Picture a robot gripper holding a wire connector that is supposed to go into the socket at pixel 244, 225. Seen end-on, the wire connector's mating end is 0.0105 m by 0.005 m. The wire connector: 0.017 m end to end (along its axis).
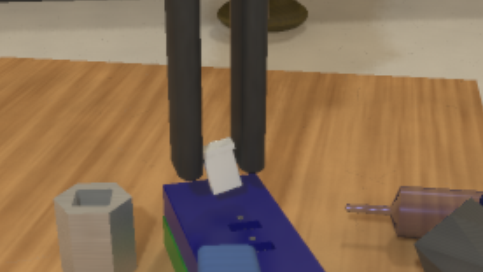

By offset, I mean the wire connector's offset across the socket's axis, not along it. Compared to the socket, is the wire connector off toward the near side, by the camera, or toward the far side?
Toward the far side, 15.3 mm.

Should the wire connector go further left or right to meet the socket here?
right

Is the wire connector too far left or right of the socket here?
left

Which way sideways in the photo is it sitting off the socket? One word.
left

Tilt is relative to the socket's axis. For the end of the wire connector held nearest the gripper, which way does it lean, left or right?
left
